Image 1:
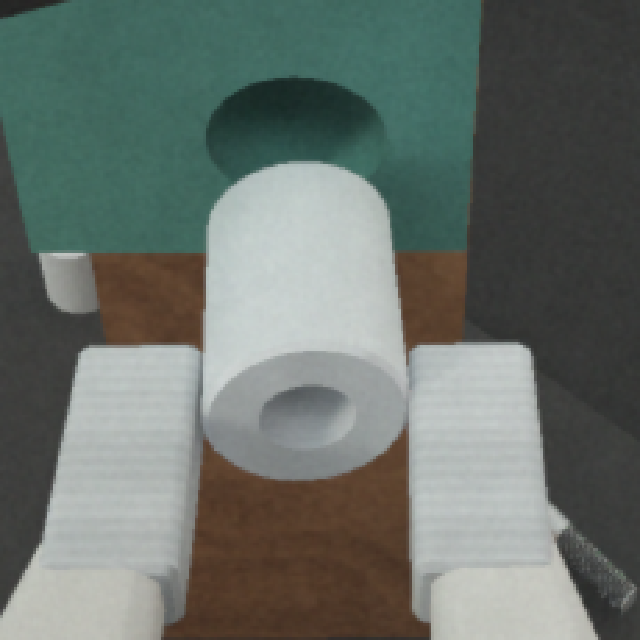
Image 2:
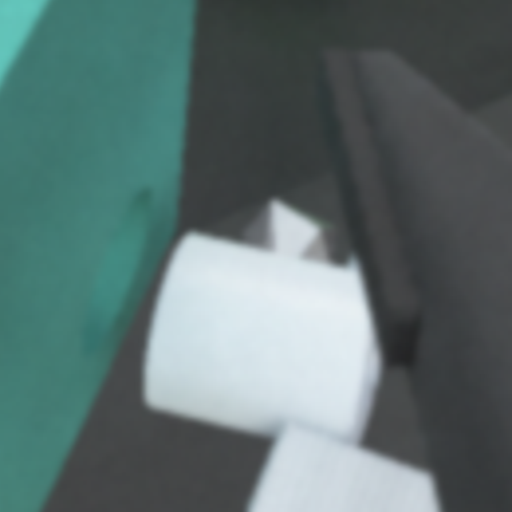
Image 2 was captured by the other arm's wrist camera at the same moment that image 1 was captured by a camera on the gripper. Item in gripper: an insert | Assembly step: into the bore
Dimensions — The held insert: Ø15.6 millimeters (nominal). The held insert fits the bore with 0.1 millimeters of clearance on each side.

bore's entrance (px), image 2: [117, 271]
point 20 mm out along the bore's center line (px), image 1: [283, 351]
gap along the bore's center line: 5.2 mm
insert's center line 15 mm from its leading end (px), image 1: [305, 381]
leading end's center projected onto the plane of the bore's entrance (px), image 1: [301, 180]
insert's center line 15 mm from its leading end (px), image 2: [337, 360]
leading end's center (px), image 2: [172, 320]
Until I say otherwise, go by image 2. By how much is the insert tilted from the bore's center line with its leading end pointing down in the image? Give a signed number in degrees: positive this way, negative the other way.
+6.8
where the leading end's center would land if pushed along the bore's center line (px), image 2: [117, 299]
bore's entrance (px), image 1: [296, 141]
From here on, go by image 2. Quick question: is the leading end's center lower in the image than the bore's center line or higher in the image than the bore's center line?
lower
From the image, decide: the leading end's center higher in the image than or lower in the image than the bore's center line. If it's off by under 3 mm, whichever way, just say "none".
none
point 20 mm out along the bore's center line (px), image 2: [335, 352]
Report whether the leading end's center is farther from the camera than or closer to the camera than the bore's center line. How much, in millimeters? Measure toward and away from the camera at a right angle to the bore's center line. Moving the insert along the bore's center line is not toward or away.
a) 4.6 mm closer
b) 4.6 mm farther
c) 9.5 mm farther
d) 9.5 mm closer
b
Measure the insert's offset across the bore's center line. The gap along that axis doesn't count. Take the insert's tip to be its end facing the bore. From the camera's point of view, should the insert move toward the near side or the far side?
Toward the near side.
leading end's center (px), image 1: [299, 229]
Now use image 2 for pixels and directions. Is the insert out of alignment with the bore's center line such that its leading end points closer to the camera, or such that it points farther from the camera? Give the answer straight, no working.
farther
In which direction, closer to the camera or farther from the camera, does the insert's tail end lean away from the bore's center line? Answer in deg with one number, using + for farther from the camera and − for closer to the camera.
-2.3
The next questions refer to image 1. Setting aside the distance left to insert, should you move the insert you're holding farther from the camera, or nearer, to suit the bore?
Nearer
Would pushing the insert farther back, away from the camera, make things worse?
Yes
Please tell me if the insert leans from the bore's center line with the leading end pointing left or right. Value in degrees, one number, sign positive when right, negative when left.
-4.4
